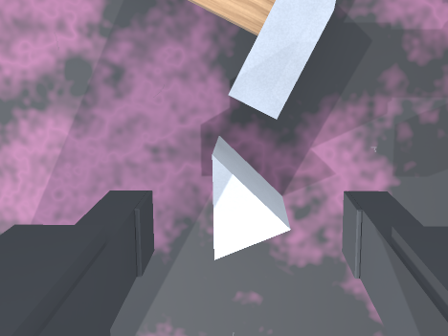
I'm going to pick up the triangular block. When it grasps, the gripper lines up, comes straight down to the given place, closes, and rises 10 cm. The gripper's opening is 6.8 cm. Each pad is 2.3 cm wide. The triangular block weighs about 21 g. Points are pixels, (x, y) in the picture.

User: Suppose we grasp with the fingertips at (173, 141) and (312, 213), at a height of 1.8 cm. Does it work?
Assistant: Yes
